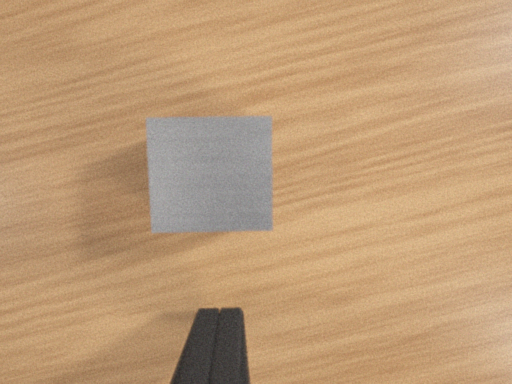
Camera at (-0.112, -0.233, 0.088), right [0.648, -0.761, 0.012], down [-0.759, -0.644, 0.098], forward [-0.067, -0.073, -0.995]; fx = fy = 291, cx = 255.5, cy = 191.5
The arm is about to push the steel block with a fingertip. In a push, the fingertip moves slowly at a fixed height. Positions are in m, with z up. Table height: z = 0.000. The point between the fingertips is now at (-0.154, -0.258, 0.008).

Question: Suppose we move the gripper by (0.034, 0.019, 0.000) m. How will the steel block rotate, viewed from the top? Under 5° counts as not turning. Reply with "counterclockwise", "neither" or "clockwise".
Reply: counterclockwise

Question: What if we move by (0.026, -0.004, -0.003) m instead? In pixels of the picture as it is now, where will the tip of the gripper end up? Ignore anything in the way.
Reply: (288, 267)

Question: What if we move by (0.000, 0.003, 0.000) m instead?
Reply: (212, 322)

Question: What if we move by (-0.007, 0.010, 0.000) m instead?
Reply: (178, 324)
